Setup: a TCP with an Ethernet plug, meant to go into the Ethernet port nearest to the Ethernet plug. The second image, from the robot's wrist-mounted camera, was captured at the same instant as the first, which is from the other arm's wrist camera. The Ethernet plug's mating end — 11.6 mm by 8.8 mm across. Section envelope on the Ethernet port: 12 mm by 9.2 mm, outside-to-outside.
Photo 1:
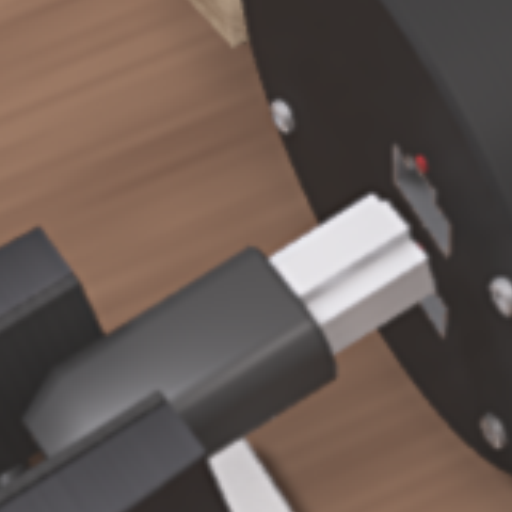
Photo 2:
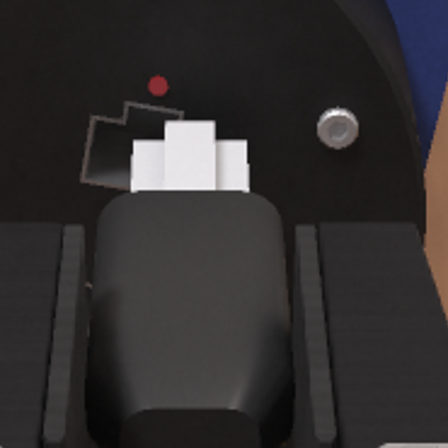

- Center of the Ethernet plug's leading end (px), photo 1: (405, 241)
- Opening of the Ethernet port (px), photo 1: (421, 202)
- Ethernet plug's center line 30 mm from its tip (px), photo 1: (186, 378)
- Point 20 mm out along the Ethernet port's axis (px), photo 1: (273, 276)
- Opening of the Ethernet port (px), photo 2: (145, 159)
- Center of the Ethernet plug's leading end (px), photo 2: (189, 167)
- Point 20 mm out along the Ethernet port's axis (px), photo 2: (133, 238)
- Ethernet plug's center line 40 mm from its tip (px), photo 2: (189, 390)
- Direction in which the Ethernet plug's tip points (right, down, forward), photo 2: [0.00, -0.55, 0.83]
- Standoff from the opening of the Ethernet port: 5.0 mm
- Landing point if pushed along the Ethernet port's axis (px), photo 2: (191, 149)
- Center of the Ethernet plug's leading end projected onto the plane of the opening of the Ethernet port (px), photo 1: (442, 222)
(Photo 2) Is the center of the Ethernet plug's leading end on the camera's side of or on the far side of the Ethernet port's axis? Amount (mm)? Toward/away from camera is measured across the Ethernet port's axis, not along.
Camera's side, 1.7 mm
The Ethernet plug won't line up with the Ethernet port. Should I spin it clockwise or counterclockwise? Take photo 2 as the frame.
Spin it 9.9° clockwise.
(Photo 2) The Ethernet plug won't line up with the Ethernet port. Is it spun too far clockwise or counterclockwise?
It's spun 9.9° too far counterclockwise.
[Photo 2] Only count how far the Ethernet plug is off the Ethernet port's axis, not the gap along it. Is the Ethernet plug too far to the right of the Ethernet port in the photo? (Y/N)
Y
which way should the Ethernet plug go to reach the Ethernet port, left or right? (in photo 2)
left
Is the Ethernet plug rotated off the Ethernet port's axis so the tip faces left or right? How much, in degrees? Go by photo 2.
Left, 2.8°
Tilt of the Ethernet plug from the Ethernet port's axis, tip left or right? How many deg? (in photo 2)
Left, 2.8°
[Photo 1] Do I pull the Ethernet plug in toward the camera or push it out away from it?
Push it out away from the camera, 3.9 mm.
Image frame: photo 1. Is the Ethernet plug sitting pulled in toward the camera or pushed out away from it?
Pulled in toward the camera, 3.9 mm.
